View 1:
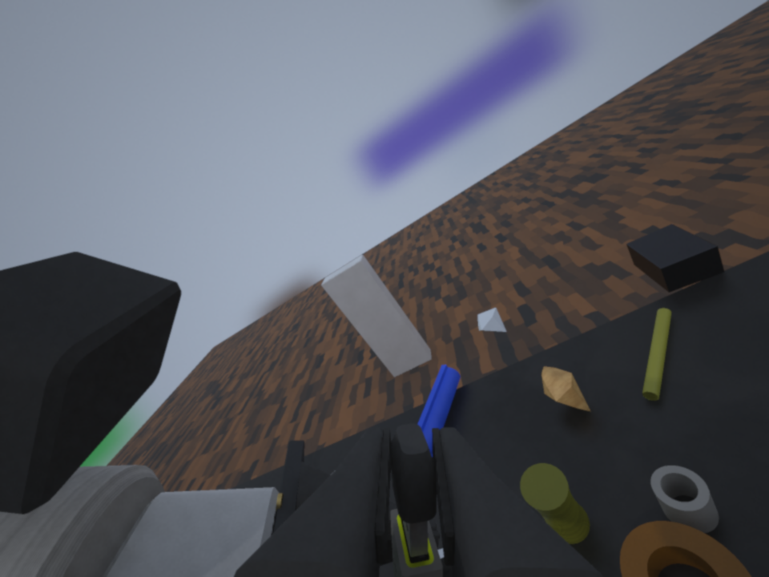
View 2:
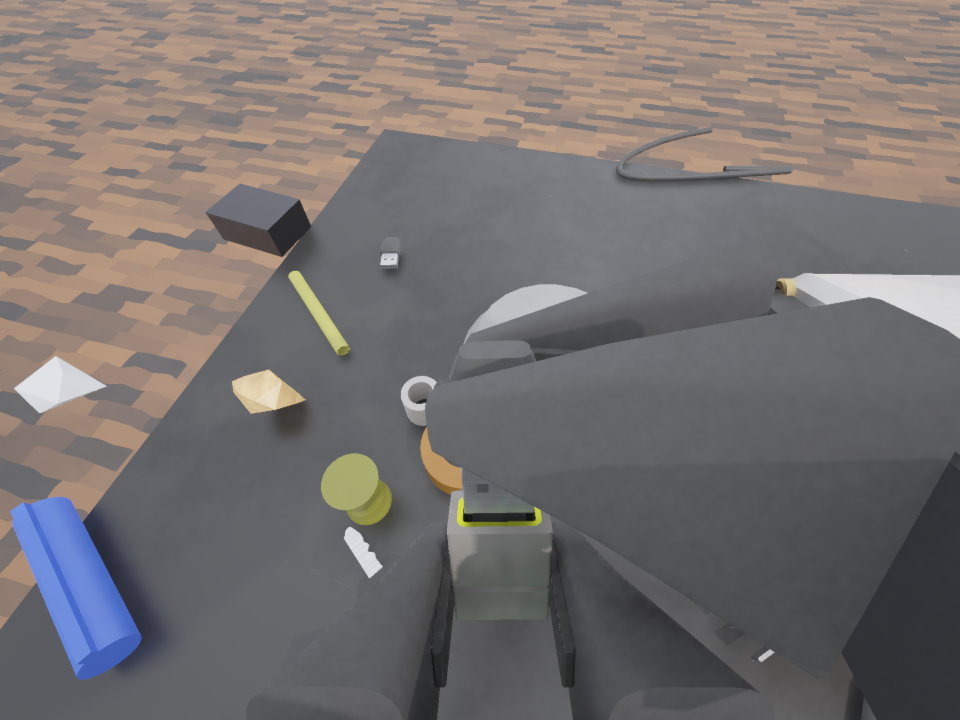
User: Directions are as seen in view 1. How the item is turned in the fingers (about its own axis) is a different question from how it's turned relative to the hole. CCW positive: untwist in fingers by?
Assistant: -12.1°
